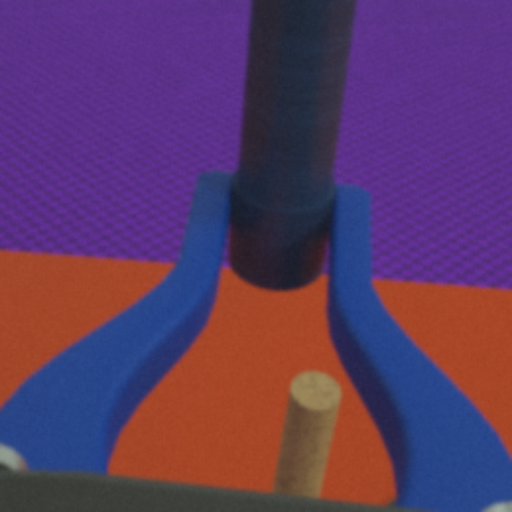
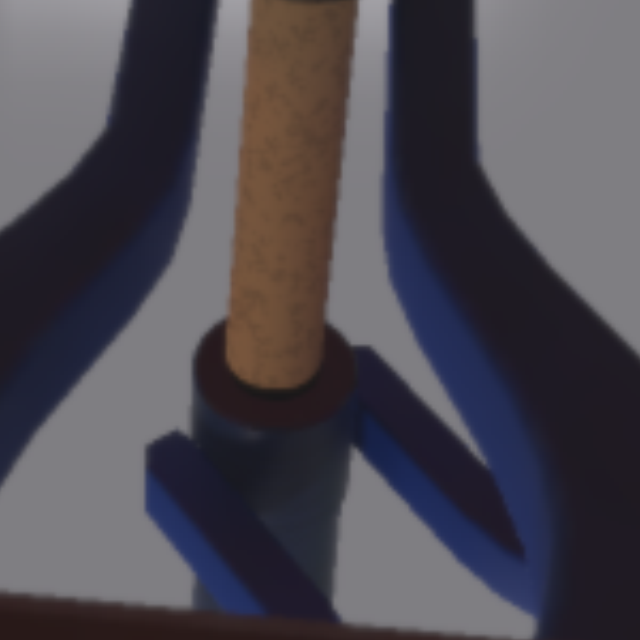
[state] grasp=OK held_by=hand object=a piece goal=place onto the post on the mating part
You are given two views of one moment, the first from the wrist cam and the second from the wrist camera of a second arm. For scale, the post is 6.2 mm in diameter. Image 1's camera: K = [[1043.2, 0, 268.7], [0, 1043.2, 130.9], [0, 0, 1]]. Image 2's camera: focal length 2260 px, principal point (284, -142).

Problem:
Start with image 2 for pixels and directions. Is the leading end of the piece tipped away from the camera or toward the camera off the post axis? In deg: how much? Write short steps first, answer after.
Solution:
Leading end at (275, 364)
10 mm back along its center line: (270, 457)
If it were straight, that would be at (266, 459)
The difference has a component of 2.4 px away from the camera
At about 10.63 px/mm, that's 2.4 / 10.63 = 0.2 mm
Its tail end leans asin(0.2 / 10) = 1° that way, so its leading end points toward the camera
So: toward, 1°
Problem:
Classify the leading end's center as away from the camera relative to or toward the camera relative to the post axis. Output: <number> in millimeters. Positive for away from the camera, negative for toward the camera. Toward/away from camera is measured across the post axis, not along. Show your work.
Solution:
Image 2: leading end at (275, 364), post at (273, 352)
Image 1: leading end at (275, 260), post at (315, 390)
Let g be the gap along the axis, d the offset away from image 2's camera, and s the offset to the right in image 2
s ≈ 0.2 mm
In image 2 it looks 0.8 mm out along the axis: 0.69 g - 0.72 d = 0.8
In image 1 it looks 13.9 mm out along the axis: 0.7 g + 0.5 d - 0.51 s = 13.9
Solving: g = 12.3 mm, d = 10.7 mm
So: 10.7
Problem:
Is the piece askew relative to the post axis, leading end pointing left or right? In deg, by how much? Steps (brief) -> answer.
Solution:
Leading end at (275, 364)
10 mm back along its center line: (270, 457)
If it were straight, that would be at (266, 459)
The difference has a component of 3.5 px right
At about 13.62 px/mm, that's 3.5 / 13.62 = 0.3 mm
Its tail end leans asin(0.3 / 10) = 2° that way, so its leading end points left
So: left, 2°
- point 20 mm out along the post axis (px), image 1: (340, 261)
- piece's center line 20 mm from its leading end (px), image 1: (291, 119)
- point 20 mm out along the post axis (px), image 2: (255, 556)
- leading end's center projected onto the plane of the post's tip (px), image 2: (286, 237)
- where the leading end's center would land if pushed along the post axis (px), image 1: (264, 335)
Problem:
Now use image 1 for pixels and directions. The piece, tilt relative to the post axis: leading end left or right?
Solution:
right
